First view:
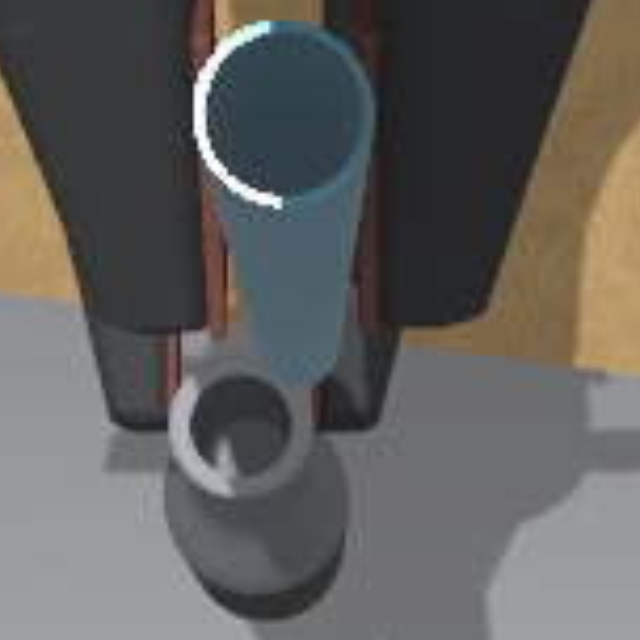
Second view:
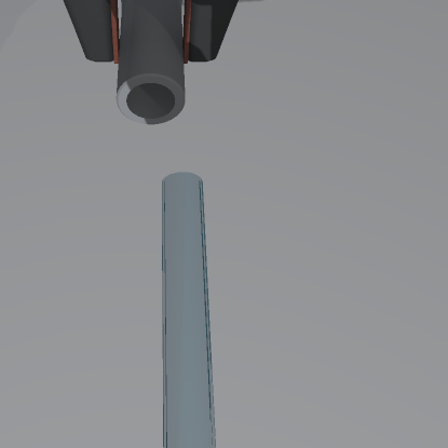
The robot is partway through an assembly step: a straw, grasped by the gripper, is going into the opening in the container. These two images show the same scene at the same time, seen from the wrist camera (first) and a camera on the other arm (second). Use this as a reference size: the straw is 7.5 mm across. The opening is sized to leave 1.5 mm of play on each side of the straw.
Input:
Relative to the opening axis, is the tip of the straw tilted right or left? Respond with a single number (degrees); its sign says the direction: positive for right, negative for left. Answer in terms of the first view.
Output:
-0.1
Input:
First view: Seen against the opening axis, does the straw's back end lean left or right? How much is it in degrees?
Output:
right, 0.1 degrees
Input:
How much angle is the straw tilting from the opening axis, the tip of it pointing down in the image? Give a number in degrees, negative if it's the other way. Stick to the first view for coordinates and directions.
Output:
-5.6
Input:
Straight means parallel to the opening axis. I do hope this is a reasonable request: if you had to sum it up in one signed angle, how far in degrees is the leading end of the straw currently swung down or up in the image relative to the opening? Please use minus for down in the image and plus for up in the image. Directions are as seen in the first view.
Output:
+5.6°
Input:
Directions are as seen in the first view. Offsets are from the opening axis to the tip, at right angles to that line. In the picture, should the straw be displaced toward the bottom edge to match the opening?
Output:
Yes
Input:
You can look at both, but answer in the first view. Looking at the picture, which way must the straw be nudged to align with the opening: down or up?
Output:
Down
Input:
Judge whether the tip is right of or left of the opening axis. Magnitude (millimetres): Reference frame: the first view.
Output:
right, 5.9 mm
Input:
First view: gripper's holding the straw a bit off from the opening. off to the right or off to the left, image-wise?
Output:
to the right
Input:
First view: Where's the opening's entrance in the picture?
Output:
[240, 425]
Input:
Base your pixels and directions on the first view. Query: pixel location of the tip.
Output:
[297, 344]
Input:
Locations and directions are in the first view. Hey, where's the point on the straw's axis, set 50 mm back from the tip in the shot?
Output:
[293, 280]
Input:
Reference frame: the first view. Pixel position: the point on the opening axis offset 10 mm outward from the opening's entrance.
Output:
[237, 410]
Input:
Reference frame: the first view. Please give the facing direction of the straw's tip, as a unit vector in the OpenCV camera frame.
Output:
[-0.01, -0.15, 0.99]
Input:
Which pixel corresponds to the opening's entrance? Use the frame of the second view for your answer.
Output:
[150, 101]
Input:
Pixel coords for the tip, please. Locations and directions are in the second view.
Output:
[182, 183]
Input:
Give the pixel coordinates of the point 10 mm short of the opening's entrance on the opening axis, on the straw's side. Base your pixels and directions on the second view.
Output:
[150, 135]
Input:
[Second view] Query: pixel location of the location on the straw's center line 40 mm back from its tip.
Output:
[188, 412]
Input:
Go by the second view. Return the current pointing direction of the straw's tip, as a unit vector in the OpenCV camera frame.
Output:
[0.00, -0.86, 0.51]
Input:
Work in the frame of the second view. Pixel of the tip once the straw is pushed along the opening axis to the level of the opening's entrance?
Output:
[178, 89]
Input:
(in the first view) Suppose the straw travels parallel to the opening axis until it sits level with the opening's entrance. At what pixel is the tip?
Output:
[299, 391]
